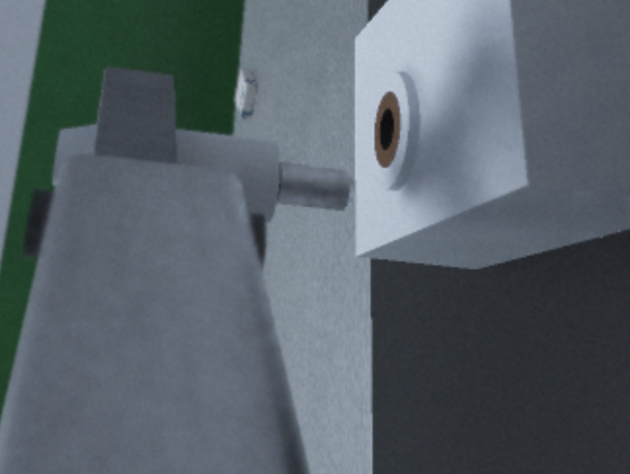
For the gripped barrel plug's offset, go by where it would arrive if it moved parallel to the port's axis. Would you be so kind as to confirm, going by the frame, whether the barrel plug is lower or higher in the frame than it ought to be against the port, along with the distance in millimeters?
Lower, 9 mm
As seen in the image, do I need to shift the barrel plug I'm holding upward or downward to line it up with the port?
upward
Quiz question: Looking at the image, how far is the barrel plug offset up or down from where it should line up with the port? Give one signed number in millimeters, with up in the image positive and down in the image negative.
-9 mm
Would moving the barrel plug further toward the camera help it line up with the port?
No
